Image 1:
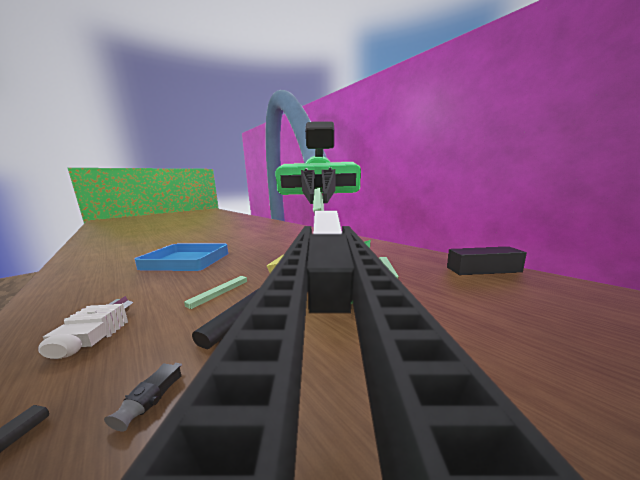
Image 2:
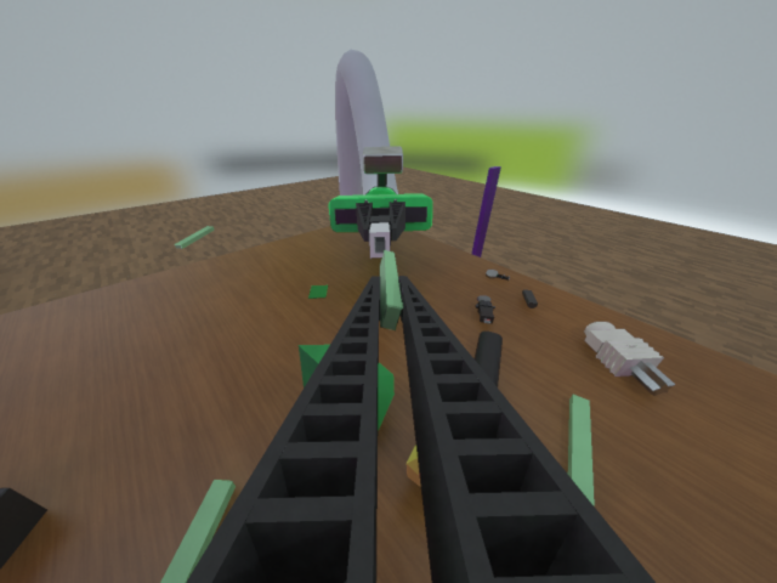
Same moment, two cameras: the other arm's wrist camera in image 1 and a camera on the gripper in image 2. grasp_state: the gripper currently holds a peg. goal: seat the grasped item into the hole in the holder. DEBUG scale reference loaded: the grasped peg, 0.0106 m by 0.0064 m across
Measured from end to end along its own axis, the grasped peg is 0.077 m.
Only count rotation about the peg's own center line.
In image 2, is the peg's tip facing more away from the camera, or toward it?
away
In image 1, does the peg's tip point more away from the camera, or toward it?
toward
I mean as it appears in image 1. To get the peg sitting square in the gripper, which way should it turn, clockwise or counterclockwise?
clockwise
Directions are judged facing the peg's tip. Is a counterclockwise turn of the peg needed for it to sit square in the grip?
no
